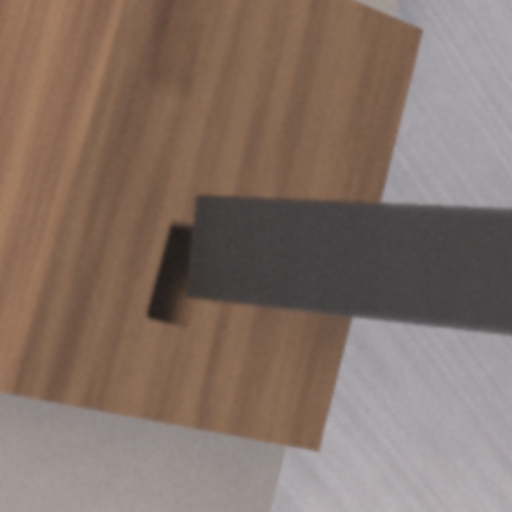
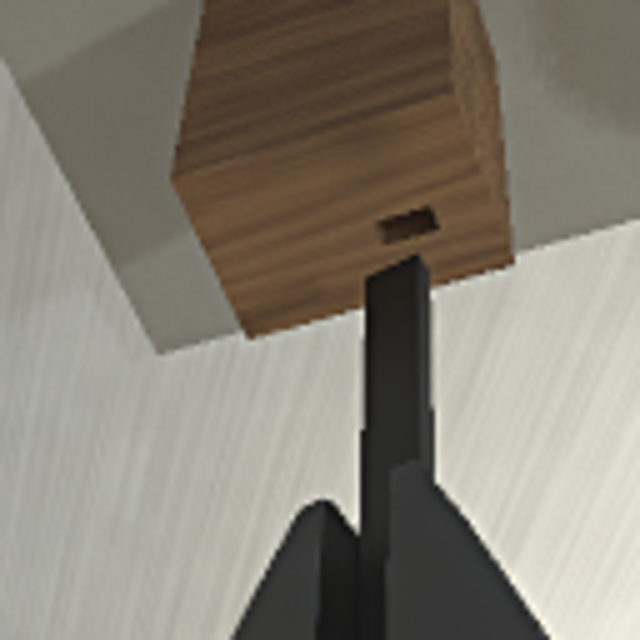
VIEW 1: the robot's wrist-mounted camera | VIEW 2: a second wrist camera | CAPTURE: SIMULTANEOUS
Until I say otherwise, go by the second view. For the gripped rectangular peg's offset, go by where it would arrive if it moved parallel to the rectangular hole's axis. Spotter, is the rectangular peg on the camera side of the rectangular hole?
No

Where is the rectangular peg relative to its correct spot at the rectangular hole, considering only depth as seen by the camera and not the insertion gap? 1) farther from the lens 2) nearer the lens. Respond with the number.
1

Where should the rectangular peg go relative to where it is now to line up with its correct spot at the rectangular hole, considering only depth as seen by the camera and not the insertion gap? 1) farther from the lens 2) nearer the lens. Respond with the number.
2

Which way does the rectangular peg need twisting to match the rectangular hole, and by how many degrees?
Clockwise, 10°

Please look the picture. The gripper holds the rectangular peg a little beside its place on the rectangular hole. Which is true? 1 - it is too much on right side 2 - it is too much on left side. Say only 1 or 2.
2

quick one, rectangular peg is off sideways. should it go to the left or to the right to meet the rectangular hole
to the right

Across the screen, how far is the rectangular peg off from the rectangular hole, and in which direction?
1.0 mm to the left
